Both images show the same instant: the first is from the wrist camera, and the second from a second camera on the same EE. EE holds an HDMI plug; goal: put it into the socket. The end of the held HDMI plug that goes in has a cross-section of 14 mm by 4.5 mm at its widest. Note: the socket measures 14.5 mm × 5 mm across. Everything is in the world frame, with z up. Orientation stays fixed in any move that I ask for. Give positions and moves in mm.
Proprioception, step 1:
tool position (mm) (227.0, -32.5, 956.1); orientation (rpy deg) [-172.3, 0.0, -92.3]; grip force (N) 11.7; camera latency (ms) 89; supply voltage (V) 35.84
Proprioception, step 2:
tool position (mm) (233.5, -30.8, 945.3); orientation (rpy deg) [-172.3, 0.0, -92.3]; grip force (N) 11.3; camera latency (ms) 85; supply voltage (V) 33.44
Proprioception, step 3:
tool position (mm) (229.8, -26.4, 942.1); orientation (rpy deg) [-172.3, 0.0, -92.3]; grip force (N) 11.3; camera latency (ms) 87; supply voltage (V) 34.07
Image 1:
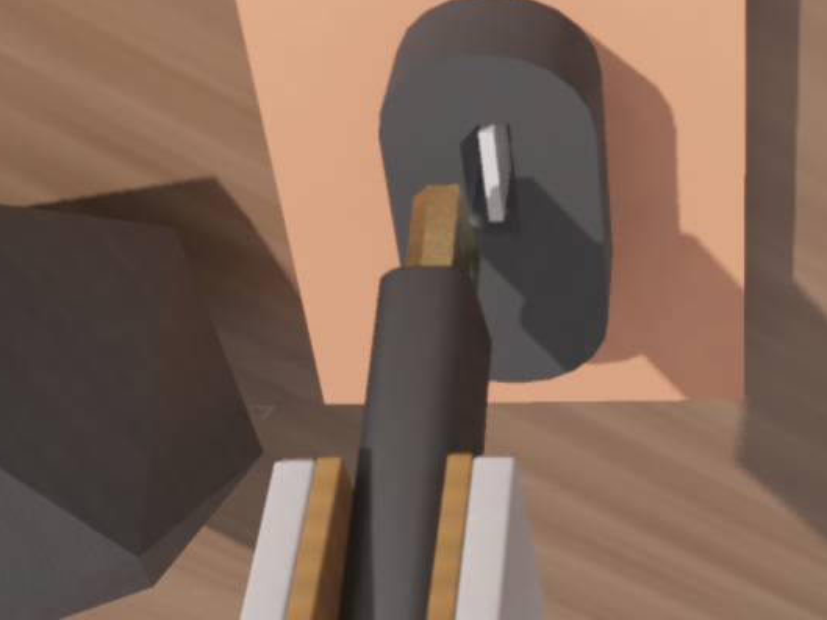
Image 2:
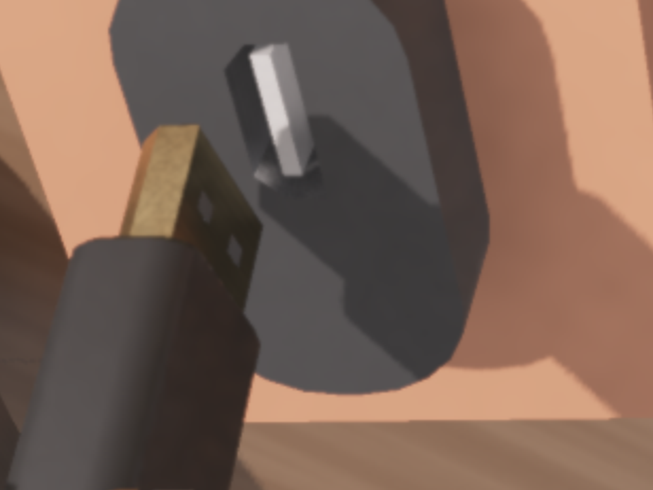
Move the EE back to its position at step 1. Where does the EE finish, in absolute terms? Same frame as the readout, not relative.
(227.0, -32.5, 956.1)

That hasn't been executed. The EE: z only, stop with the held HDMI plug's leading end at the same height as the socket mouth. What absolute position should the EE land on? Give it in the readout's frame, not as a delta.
(229.8, -26.4, 936.7)
